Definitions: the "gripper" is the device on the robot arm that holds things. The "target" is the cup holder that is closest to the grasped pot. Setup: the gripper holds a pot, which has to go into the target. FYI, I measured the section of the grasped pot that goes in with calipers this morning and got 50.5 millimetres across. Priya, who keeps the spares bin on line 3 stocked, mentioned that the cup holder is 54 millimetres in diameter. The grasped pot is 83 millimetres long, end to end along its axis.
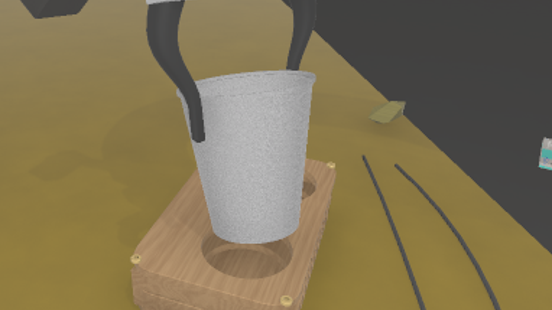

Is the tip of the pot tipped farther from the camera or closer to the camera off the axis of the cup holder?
closer
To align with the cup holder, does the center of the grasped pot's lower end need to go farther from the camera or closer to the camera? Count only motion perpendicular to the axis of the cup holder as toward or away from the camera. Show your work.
Tip at [255, 224], cup holder at [246, 247]
Gap along the axis ≈ 11.1 mm
Pushed straight in, it lands at [253, 238]
Its miss has a component of 9.2 px farther from the camera
Scale that way ≈ 1.05 px/mm
Offset = 9.2 / 1.05 = 8.8 mm
Answer: closer
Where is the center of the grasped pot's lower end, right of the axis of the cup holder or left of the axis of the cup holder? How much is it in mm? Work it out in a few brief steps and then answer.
Tip at [255, 224], cup holder at [246, 247]
Gap along the axis ≈ 11.1 mm
Pushed straight in, it lands at [253, 238]
Its miss has a component of 6.4 px right
Scale that way ≈ 1.69 px/mm
Offset = 6.4 / 1.69 = 3.8 mm
Answer: right, 3.8 mm
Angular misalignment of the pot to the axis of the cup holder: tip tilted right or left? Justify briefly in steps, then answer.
Tip at [255, 224]
50 mm back along its center line: [249, 142]
If it were straight, that would be at [262, 149]
The difference has a component of 14.1 px left
At about 1.86 px/mm, that's 14.1 / 1.86 = 7.6 mm
Its top leans asin(7.6 / 50) = 9° that way, so its tip points right
Answer: right
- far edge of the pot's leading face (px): [257, 207]
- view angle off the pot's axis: 65 degrees
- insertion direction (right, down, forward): [0.00, 0.82, 0.57]
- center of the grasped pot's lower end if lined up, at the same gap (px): [247, 232]
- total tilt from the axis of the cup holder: 14 degrees
